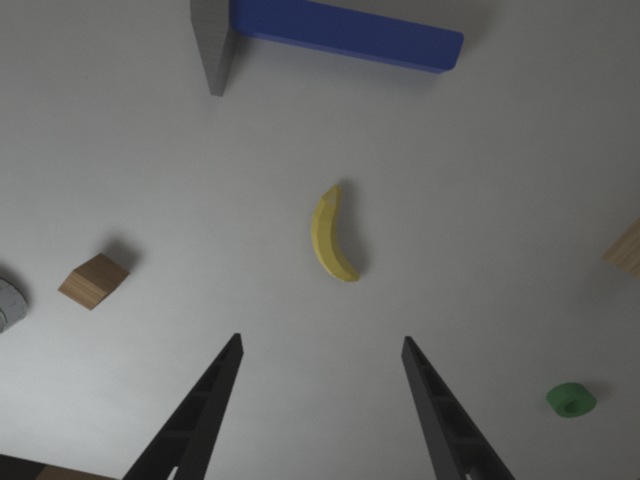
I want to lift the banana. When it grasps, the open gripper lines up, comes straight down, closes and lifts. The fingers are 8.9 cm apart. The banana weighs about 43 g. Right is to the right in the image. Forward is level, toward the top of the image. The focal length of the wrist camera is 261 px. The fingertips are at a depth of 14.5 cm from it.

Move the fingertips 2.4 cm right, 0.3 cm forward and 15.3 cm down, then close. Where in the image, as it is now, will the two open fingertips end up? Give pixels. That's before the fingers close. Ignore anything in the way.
(304, 228) and (387, 229)

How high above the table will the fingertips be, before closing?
0.8 cm

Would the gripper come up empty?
No.
